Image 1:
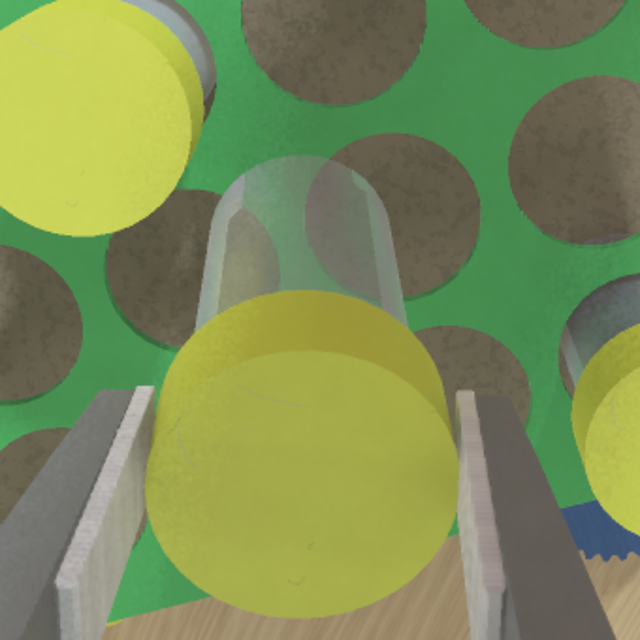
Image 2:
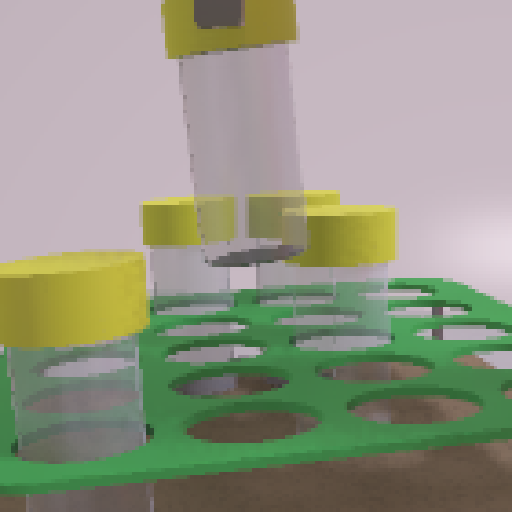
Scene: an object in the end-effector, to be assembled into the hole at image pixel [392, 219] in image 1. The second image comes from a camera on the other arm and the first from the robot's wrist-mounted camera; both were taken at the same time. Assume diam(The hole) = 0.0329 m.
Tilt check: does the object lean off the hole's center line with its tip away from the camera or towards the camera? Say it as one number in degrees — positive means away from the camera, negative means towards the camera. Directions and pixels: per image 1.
-4.9

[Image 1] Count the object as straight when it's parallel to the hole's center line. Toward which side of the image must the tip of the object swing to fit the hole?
Right

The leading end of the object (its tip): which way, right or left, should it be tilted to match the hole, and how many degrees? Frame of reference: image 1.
Right, 3.8°

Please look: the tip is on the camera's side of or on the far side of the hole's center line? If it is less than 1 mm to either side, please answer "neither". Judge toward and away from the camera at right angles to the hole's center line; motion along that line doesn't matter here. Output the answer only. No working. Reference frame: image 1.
Camera's side
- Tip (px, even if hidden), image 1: [300, 237]
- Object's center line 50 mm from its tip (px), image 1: [302, 395]
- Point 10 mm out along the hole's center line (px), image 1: [393, 236]
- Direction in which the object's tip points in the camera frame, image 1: [-0.07, -0.37, 0.93]
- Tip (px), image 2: [257, 256]
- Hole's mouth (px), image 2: [231, 380]
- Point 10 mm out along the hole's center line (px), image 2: [228, 343]
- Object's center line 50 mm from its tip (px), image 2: [234, 71]
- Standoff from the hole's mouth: 30.4 mm
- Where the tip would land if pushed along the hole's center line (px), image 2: [262, 366]
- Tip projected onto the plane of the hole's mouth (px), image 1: [310, 186]

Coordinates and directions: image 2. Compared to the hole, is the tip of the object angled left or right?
Right.
